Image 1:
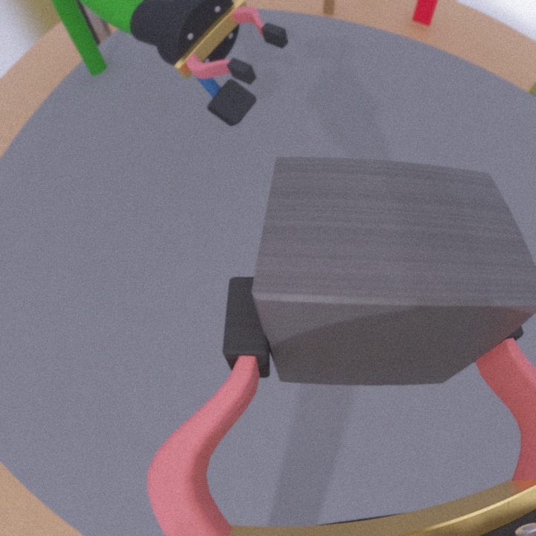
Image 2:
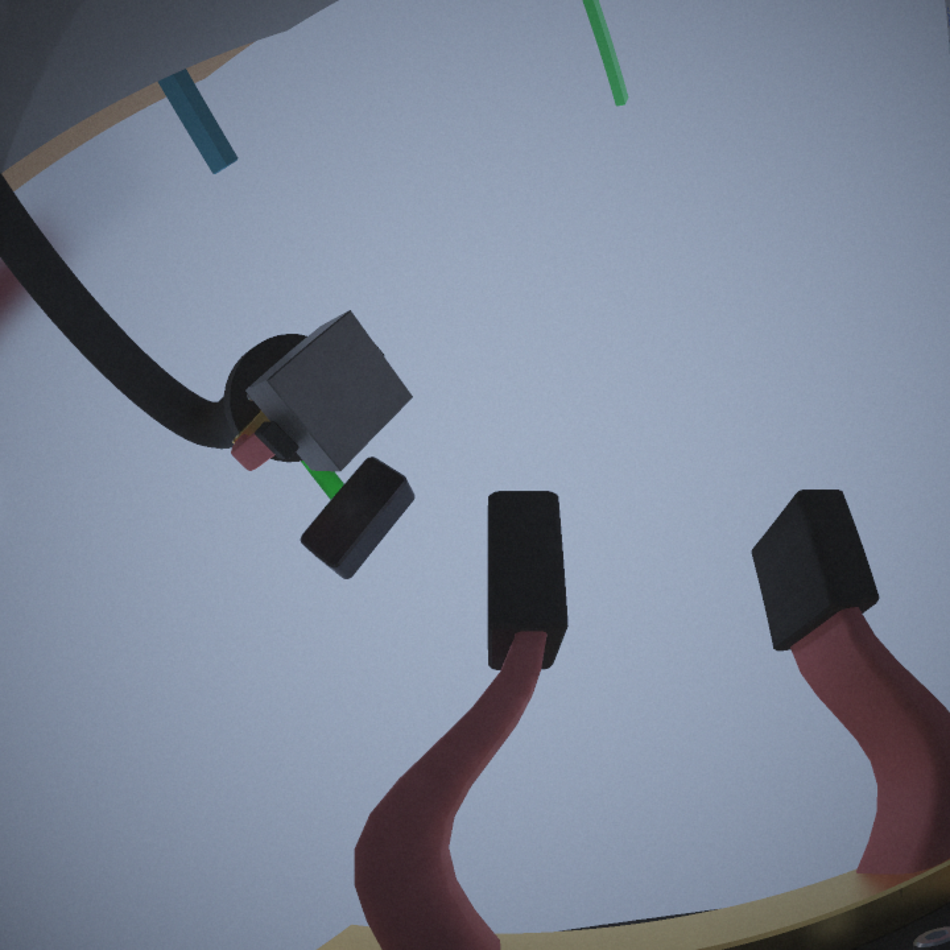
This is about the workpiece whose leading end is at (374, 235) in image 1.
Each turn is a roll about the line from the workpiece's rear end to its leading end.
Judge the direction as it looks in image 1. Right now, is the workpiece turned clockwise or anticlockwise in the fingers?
Anticlockwise
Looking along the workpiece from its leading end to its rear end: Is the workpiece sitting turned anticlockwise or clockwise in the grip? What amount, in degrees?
4.8 deg clockwise
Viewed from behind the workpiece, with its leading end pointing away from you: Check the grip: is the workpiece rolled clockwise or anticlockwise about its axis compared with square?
Anticlockwise
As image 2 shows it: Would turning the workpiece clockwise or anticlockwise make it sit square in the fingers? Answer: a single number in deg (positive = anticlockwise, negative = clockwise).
4.8
